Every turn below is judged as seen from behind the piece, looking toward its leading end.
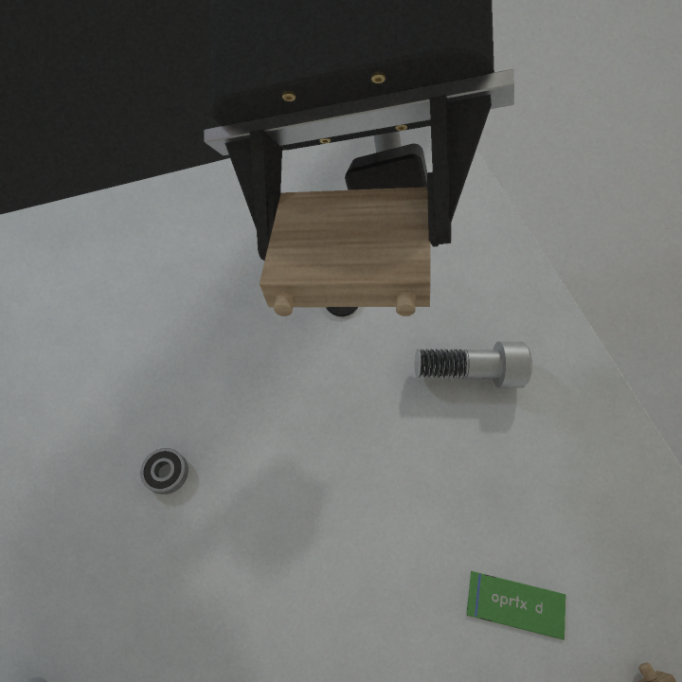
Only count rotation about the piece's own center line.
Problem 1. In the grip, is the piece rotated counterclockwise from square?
yes
